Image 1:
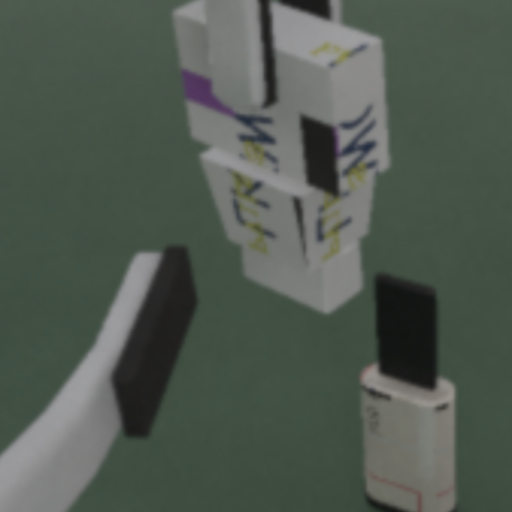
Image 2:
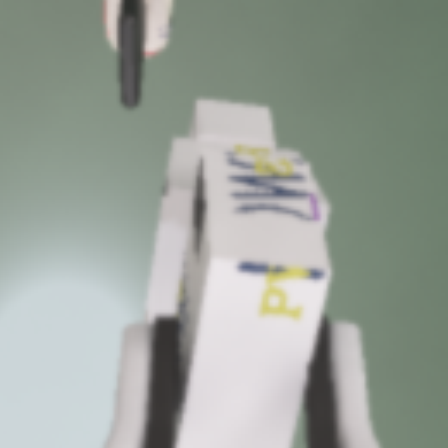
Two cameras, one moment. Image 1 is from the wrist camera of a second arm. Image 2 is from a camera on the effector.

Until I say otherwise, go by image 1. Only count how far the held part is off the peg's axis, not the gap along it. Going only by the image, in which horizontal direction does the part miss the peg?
Leftward
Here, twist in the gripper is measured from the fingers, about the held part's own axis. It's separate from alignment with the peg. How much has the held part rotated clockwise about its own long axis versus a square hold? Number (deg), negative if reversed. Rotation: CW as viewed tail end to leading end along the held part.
9
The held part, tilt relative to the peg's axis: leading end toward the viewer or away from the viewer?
Away
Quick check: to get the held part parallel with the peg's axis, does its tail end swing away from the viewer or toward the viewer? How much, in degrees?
2° away
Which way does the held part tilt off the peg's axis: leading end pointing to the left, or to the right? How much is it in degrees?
1° right
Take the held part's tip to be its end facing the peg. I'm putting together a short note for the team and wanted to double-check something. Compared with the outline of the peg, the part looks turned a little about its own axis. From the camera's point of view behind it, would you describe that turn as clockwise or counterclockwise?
Clockwise
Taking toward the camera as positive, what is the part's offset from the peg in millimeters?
2.1 mm
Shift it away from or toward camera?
Away
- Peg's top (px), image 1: (405, 281)
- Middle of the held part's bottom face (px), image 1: (303, 282)
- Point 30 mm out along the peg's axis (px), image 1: (401, 124)
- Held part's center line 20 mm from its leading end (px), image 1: (292, 181)
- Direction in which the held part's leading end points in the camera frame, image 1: [-0.03, 0.80, 0.60]
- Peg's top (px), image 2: (128, 65)
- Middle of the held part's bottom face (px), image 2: (220, 170)
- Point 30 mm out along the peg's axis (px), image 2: (114, 186)
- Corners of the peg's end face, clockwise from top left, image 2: (121, 23), (131, 23), (135, 105), (125, 105)
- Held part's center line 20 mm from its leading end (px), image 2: (229, 254)
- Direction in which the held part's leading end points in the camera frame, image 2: [-0.06, -0.58, 0.81]
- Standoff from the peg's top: 2.0 mm
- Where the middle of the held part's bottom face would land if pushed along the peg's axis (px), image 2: (220, 163)
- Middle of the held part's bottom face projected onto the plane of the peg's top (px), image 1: (304, 292)
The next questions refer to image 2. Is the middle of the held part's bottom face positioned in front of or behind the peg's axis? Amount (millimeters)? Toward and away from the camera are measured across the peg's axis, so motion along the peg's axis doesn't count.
12.3 mm behind
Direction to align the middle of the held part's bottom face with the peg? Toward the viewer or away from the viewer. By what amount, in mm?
12.3 mm toward
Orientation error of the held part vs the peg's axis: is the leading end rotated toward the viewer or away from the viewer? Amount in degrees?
0°
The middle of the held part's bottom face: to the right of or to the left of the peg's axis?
Right
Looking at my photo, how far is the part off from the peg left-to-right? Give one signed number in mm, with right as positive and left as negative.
+11.8 mm
